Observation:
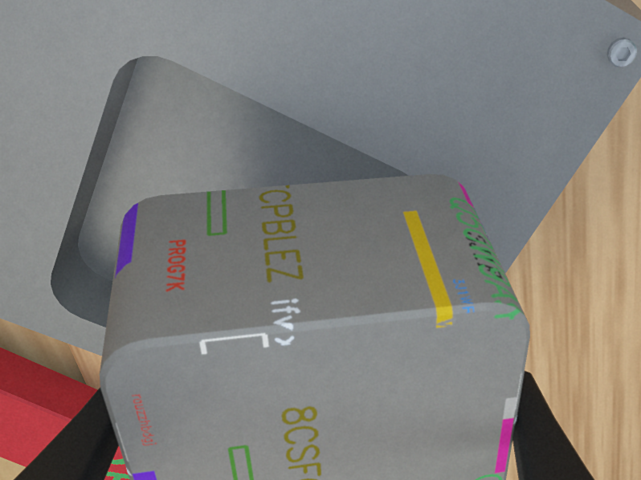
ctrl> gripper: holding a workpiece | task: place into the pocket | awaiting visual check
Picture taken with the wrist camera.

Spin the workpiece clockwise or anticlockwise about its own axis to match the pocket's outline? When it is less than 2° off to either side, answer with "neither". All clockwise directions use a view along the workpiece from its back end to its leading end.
clockwise
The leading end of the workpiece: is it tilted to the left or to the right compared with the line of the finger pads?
left
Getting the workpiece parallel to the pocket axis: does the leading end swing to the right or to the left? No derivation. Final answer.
right
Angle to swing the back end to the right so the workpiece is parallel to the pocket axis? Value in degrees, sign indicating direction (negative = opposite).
-13
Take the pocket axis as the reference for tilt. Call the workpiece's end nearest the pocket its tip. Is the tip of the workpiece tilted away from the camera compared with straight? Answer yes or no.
no
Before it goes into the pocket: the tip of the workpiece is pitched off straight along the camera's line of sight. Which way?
Toward the lens
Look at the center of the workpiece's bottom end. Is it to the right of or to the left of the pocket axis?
right
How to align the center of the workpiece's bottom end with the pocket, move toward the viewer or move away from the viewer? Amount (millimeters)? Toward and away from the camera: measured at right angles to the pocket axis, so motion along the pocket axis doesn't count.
2.3 mm toward
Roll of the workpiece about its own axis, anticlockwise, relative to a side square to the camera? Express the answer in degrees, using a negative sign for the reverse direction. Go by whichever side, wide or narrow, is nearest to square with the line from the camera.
-3
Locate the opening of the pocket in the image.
[232, 249]
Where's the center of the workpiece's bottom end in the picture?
[308, 316]
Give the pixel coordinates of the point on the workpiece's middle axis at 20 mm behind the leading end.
[320, 395]
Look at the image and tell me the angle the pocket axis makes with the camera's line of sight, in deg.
32
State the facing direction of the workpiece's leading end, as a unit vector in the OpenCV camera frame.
[-0.20, -0.63, 0.75]
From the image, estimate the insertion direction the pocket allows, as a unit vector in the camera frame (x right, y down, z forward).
[0.00, -0.55, 0.84]
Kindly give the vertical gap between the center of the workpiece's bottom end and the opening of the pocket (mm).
11.9
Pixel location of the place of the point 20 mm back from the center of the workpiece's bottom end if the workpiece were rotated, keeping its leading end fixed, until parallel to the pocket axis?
[295, 386]
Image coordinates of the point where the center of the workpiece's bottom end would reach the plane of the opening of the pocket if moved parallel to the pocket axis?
[315, 282]
